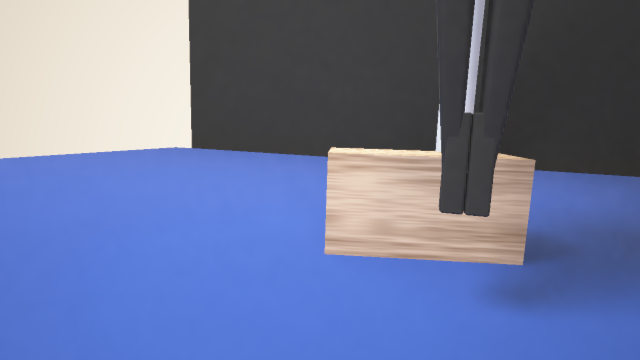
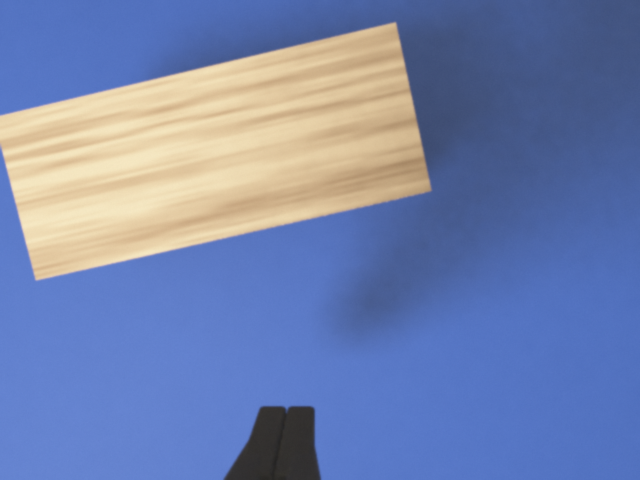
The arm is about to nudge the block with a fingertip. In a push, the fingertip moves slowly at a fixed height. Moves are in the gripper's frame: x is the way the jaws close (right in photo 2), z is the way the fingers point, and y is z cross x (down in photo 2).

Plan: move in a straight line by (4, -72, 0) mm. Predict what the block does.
It slides, and turns counterclockwise by about 30° (seen from above).

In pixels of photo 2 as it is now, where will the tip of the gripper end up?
(299, 130)

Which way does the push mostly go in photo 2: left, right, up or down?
up

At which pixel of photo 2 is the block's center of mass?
(234, 166)

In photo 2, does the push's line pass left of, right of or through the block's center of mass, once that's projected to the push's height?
Right of it
